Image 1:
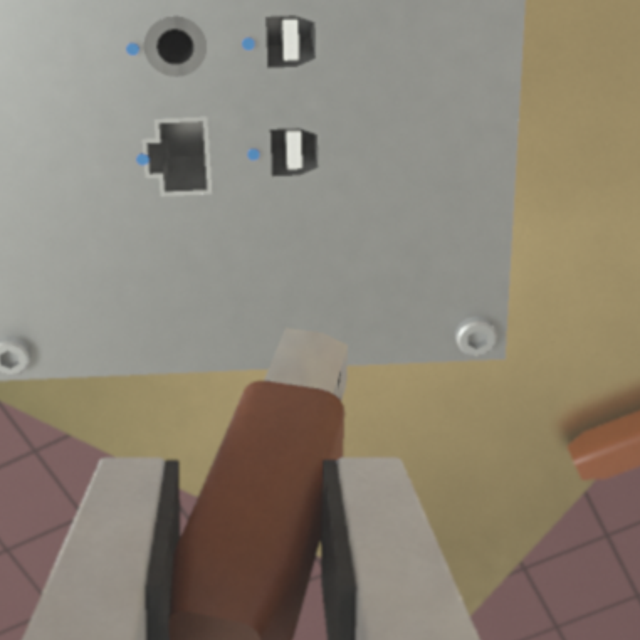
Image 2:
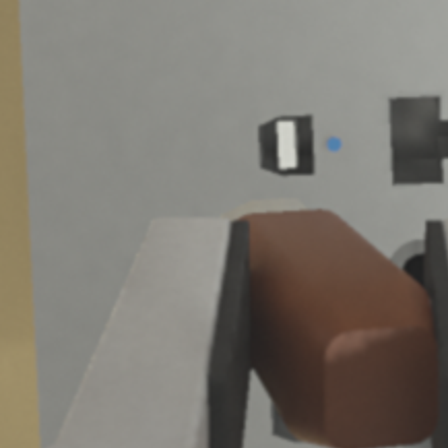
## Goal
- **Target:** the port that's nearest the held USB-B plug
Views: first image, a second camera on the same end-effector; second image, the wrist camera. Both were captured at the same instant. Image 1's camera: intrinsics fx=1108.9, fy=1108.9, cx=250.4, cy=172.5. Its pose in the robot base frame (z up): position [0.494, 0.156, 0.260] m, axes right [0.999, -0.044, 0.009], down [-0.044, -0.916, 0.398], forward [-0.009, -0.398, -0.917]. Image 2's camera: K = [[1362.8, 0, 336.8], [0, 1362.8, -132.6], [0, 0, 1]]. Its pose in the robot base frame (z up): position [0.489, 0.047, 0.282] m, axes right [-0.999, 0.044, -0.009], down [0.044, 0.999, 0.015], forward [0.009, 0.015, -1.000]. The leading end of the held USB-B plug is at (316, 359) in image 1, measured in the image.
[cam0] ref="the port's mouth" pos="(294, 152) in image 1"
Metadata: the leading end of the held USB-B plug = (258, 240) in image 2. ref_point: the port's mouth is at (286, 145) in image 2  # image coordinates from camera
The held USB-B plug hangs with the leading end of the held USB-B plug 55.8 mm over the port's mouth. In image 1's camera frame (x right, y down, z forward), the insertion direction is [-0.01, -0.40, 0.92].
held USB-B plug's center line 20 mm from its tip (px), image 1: (276, 473)
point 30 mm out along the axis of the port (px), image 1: (304, 235)
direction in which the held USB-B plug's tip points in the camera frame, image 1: [0.25, -0.43, 0.87]
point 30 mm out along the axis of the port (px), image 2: (274, 202)
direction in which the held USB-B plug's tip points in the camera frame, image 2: [-0.25, 0.03, 0.97]
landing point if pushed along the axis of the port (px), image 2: (285, 123)
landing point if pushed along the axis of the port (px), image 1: (294, 169)
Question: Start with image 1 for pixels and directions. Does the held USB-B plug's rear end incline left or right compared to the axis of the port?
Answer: left
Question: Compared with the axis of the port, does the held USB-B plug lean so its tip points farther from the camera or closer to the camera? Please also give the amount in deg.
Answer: 1° closer
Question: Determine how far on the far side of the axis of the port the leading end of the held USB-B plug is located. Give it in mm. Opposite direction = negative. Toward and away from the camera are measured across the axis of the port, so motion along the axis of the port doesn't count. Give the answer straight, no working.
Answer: 3.0
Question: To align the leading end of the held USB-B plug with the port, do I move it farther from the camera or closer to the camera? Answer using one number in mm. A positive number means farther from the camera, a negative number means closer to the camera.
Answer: -3.0
